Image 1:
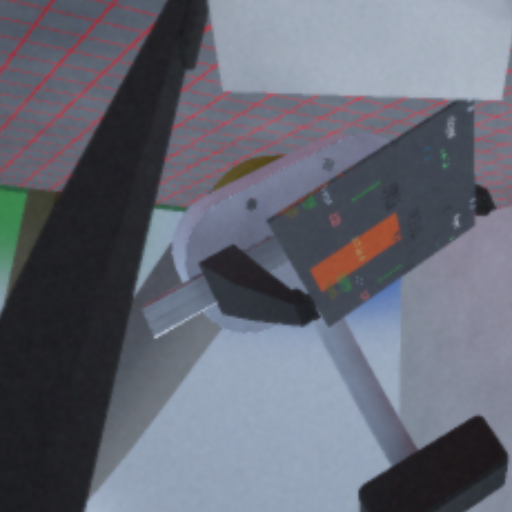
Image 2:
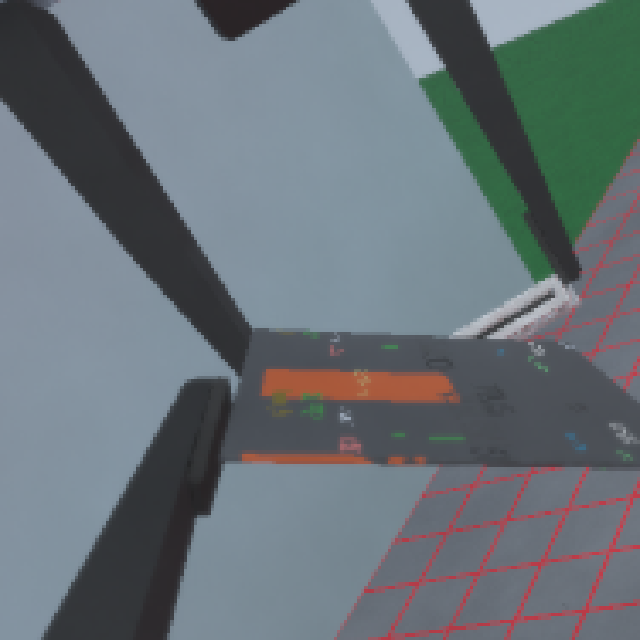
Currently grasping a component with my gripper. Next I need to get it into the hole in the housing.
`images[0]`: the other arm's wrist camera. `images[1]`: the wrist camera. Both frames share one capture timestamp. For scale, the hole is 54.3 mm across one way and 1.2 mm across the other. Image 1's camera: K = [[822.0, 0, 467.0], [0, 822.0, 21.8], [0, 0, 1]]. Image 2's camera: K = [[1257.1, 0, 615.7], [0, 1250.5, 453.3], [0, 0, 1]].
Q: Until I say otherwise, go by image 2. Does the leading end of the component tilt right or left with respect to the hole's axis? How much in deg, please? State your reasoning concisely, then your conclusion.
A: Leading end at x=414, y=337
50 mm back along its center line: x=443, y=396
If it were straight, that would be at x=365, y=346
The difference has a component of 75.7 px right
At about 7.39 px/mm, that's 75.7 / 7.39 = 10.2 mm
Its rear end leans asin(10.2 / 50) = 12° that way, so its leading end points left
Final answer: Left, 12°

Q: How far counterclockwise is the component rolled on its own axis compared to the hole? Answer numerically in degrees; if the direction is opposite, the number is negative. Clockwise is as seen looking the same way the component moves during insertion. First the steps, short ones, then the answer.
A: Across its leading end, its midline runs from x=261, y=331 to x=558, y=343
Matched to the hole, that would run from x=286, y=414 to x=539, y=262
So it's rolled about 34° clockwise
Final answer: -34

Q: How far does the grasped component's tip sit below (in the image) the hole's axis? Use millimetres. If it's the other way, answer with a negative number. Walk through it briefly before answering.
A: Leading end at x=414, y=337, hole at x=428, y=367
Gap along the axis ≈ 15.5 mm
Pushed straight in, it lands at x=425, y=335
Its miss has a component of 31.8 px up in the image
Scale that way ≈ 5.34 px/mm
Offset = 31.8 / 5.34 = 6.0 mm
Final answer: -6.0

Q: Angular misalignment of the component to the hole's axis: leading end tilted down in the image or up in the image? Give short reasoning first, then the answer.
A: Leading end at x=414, y=337
50 mm back along its center line: x=443, y=396
If it were straight, that would be at x=365, y=346
The difference has a component of 50.4 px down in the image
At about 7.33 px/mm, that's 50.4 / 7.33 = 6.9 mm
Its rear end leans asin(6.9 / 50) = 8° that way, so its leading end points up in the image
Final answer: Up
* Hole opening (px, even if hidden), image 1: x=364, y=87
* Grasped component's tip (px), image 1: x=374, y=153
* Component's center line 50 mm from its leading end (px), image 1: x=393, y=232
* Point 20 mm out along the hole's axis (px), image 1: x=364, y=146
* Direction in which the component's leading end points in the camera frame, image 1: [-0.01, -0.57, -0.82]
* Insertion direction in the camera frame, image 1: [0.09, -0.73, -0.67]
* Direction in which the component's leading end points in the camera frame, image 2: [-0.23, -0.25, 0.94]
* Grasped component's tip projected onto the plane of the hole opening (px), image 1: x=375, y=106

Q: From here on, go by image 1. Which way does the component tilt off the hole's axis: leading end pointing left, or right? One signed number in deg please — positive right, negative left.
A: -7

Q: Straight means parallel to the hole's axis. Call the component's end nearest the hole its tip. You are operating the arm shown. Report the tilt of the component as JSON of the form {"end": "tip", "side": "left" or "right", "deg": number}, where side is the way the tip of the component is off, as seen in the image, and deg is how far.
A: {"end": "tip", "side": "left", "deg": 7}

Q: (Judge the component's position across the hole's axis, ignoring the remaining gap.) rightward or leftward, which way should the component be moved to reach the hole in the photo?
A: leftward

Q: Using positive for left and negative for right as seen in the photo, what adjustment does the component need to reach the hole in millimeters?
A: +2.3 mm
